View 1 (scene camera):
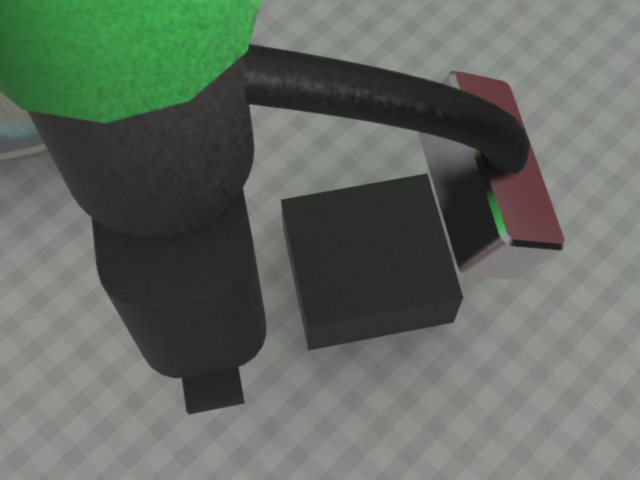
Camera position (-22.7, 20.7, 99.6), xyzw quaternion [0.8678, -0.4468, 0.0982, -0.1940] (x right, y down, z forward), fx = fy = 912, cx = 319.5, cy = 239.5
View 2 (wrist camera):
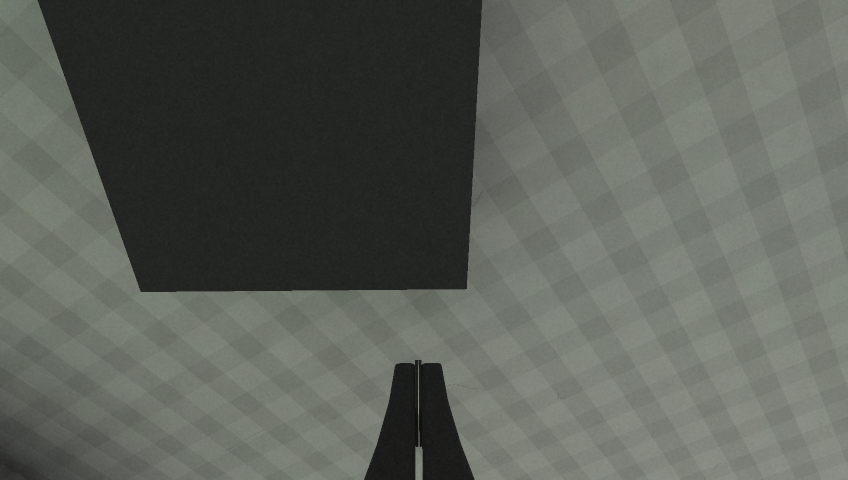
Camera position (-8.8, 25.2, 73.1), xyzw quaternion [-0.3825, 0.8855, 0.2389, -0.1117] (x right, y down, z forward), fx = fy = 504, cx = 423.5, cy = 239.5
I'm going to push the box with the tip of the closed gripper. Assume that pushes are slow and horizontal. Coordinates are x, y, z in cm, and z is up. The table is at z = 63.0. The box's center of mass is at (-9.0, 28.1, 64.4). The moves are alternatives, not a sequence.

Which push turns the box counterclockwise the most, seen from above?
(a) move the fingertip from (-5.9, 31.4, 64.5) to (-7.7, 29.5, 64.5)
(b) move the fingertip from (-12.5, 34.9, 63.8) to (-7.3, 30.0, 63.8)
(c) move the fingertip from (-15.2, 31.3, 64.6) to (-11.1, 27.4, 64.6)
(c)

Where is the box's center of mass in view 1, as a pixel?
(368, 261)

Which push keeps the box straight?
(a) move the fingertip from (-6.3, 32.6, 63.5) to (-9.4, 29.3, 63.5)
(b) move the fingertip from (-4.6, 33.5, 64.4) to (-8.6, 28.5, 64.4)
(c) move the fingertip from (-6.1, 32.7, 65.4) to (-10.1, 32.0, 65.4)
(b)

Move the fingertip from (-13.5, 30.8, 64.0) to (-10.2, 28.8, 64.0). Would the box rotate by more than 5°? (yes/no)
no

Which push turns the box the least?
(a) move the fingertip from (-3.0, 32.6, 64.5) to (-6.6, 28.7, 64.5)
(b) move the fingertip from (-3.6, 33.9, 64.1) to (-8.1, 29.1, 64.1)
(b)

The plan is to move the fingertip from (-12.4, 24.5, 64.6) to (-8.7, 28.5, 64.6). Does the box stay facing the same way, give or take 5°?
Yes

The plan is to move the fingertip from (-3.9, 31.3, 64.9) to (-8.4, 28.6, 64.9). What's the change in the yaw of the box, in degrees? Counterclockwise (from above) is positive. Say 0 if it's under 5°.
0

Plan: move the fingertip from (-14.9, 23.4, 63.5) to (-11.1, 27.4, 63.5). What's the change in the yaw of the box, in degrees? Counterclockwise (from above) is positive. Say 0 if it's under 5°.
-7

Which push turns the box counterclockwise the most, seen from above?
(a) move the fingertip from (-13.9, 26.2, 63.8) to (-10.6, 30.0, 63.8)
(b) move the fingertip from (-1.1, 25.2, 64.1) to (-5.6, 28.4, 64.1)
(b)

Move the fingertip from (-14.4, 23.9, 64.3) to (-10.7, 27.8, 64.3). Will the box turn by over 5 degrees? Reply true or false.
true
